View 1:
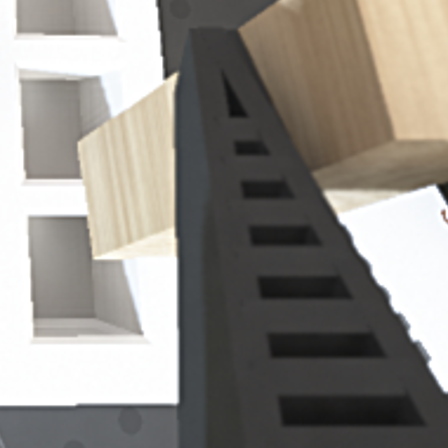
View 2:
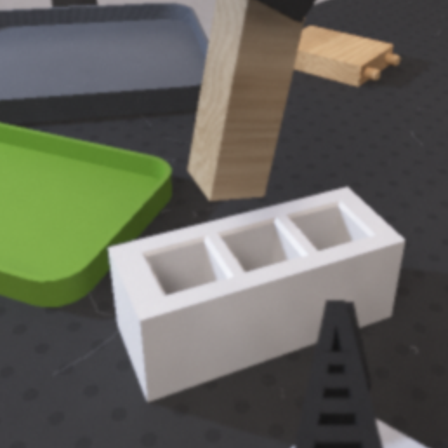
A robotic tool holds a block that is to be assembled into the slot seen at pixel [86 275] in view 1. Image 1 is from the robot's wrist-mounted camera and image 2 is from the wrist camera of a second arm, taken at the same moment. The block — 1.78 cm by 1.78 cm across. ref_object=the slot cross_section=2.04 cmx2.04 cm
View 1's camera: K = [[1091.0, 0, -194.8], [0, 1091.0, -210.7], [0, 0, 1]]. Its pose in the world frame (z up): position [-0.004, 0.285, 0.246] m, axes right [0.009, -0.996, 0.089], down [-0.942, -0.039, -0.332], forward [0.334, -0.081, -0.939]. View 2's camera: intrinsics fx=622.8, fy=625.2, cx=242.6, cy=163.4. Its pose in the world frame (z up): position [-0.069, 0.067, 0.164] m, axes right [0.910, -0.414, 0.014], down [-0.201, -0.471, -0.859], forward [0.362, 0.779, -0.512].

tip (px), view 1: [138, 199]
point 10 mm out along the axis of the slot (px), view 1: [105, 280]
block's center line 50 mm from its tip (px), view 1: [284, 128]
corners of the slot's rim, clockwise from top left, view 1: [28, 214], [135, 215], [146, 337], [35, 337]
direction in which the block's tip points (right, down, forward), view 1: [-0.10, 0.50, 0.86]
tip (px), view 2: [225, 183]
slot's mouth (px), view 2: [186, 264]
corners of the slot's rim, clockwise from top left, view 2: [146, 253], [204, 238], [228, 275], [165, 293]
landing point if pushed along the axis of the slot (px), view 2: [225, 254]
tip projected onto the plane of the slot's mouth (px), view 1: [83, 196]

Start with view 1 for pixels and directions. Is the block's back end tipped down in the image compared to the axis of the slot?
no

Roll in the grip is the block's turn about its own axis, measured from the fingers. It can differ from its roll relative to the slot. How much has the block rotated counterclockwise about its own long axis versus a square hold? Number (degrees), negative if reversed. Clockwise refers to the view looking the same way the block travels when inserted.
1

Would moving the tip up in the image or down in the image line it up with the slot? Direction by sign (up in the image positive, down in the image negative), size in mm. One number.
-13

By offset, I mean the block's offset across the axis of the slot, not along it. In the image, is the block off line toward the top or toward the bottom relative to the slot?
Toward the top

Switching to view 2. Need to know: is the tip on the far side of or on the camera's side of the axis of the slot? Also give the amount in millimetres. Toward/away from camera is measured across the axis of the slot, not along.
far side, 4 mm

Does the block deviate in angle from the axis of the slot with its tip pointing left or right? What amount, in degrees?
left, 10°

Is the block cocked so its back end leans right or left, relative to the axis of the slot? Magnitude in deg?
right, 10°
